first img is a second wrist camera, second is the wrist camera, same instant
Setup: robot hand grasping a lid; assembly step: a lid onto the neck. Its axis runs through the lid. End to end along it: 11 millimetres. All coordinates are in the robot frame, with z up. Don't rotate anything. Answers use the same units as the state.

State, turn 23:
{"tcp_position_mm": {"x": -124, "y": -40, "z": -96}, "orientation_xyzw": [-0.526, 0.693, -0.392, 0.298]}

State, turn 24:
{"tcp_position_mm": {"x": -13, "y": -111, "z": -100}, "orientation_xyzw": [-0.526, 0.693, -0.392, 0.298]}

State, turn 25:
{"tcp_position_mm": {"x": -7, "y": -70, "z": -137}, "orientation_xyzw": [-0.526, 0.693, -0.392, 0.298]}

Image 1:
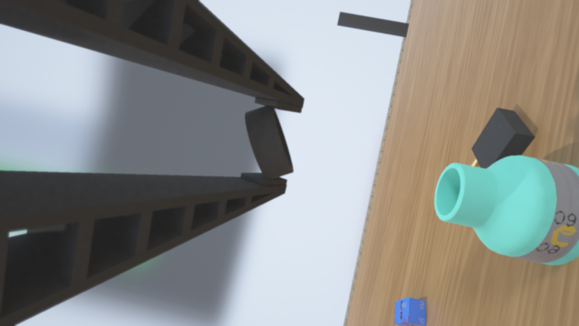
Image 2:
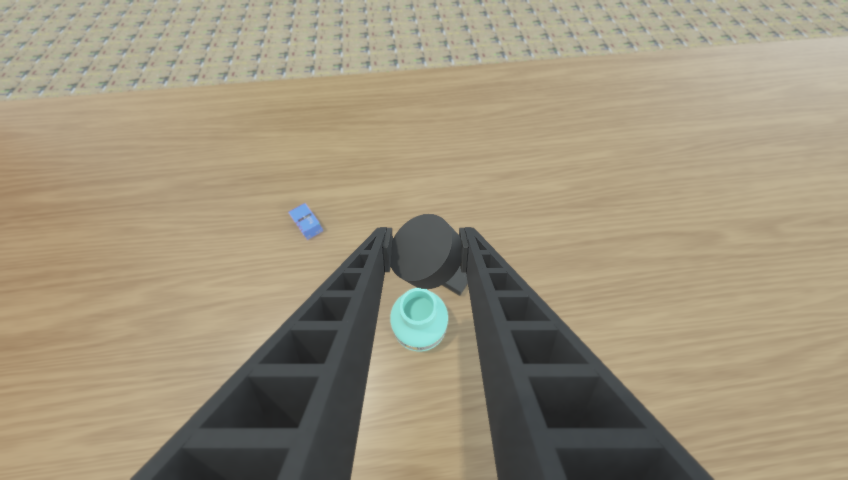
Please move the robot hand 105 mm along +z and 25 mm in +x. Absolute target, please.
{"x": 18, "y": -70, "z": -32}
